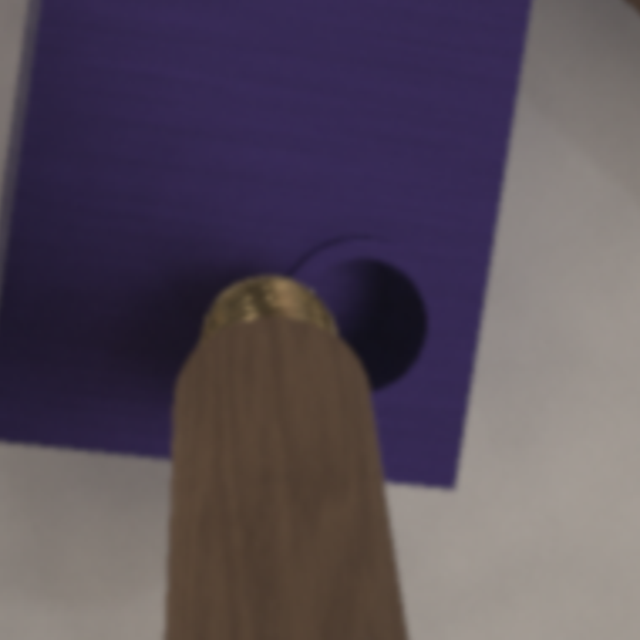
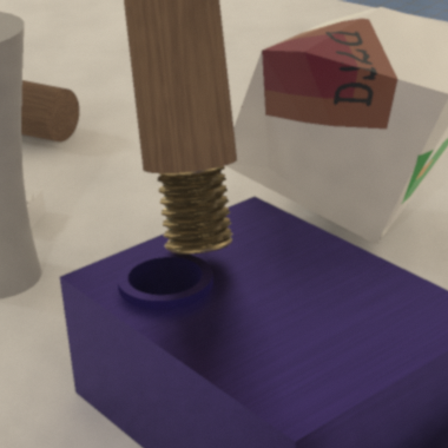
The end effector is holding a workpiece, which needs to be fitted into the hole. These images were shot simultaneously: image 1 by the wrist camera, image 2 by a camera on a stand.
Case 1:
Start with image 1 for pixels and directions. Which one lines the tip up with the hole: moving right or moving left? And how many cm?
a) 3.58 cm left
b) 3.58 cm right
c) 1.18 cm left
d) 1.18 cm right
d
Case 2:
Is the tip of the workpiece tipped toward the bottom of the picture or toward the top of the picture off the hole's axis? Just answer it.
up
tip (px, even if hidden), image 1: [268, 335]
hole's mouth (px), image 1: [361, 325]
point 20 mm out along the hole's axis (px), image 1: [404, 358]
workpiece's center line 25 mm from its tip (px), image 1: [273, 432]
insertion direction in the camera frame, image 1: [-0.17, -0.09, 0.98]
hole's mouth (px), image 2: [165, 275]
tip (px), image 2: [199, 246]
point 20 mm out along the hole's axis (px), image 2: [158, 194]
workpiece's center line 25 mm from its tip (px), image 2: [187, 137]
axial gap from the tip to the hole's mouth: 0.22 cm
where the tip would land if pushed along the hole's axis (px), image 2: [199, 254]
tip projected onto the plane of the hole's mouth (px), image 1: [265, 332]
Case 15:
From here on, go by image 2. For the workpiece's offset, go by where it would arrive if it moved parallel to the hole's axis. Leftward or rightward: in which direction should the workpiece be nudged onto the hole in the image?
Leftward
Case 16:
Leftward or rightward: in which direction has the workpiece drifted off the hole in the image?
Rightward
